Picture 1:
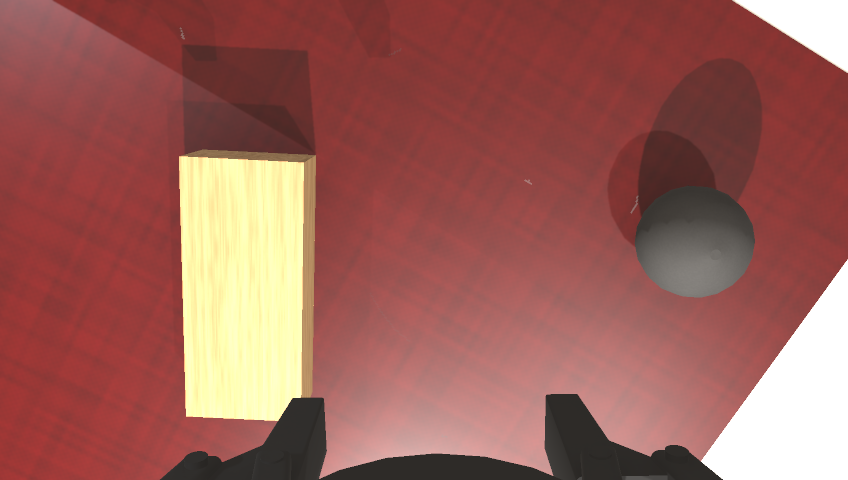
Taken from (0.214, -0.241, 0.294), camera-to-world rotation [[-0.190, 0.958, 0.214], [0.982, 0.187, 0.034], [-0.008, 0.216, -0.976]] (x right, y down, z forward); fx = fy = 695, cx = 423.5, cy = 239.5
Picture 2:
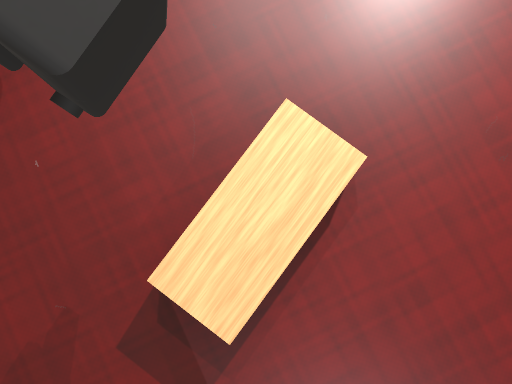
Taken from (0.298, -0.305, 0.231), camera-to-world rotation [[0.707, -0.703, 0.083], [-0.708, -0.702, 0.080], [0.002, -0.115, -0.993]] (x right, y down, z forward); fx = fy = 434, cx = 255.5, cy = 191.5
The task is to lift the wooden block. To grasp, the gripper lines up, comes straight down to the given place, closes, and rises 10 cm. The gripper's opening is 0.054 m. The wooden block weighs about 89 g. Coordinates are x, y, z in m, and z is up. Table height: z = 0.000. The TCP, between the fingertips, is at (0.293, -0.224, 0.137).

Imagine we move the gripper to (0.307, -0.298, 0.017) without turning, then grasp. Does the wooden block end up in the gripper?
Yes.

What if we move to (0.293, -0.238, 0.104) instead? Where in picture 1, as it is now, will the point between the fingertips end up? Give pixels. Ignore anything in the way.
(386, 361)

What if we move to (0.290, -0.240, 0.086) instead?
(386, 330)
